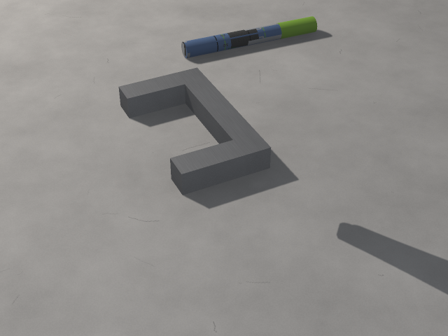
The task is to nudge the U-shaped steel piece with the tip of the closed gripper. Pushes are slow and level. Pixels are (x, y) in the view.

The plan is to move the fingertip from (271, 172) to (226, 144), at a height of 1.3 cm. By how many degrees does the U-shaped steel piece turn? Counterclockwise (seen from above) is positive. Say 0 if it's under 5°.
0
